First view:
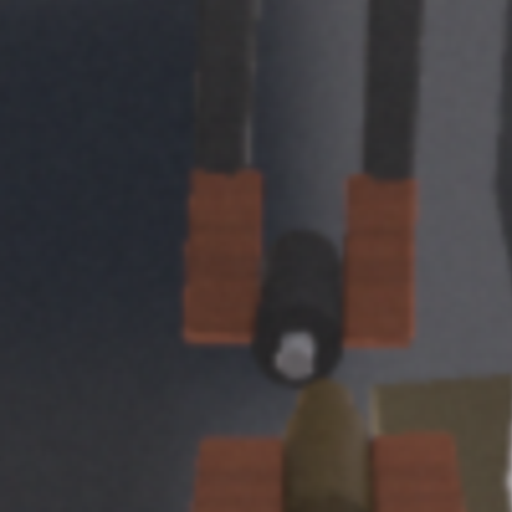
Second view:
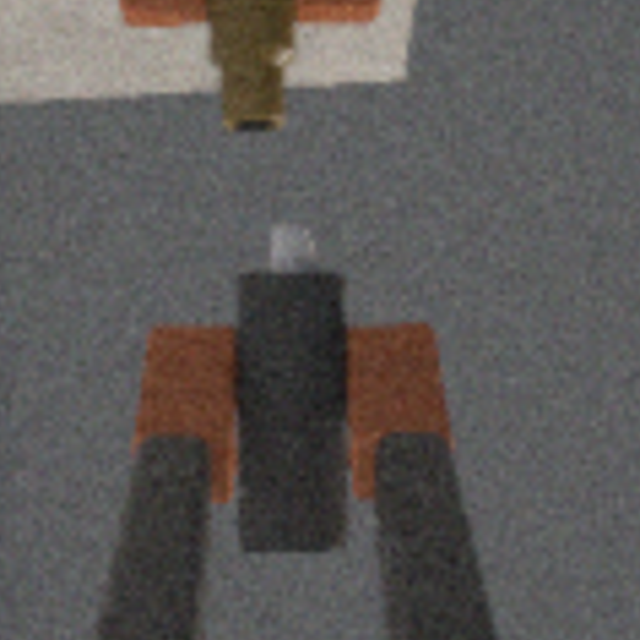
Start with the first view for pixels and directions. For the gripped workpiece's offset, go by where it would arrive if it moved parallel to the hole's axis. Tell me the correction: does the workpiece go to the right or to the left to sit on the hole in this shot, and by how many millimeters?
To the right, 4.1 millimeters
